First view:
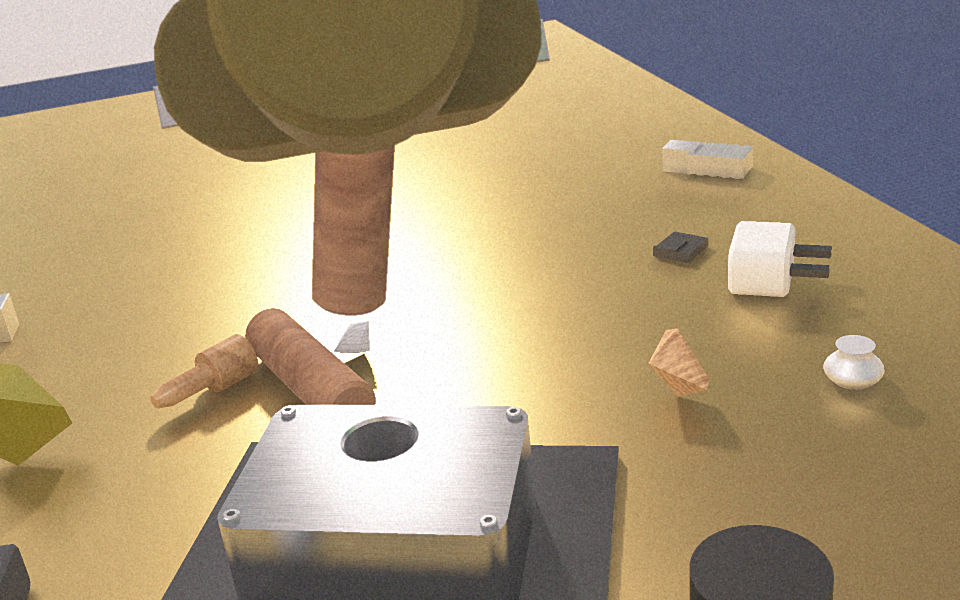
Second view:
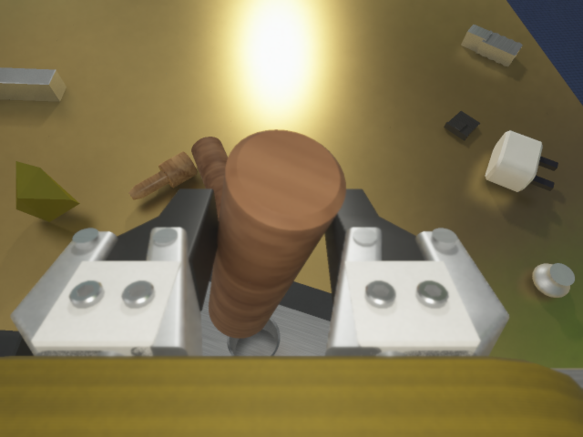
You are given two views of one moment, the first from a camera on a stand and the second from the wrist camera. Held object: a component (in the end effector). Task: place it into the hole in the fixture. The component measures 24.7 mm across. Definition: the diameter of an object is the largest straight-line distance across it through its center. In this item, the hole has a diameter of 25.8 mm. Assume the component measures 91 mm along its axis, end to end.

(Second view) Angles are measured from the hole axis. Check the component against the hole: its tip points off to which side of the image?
Left

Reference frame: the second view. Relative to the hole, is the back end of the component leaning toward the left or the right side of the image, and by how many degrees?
Toward the right side, 11 degrees

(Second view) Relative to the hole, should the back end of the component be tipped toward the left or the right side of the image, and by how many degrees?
Toward the left side, 11 degrees

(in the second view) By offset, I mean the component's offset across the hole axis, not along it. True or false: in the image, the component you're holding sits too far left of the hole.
True

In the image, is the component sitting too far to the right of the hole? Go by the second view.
No
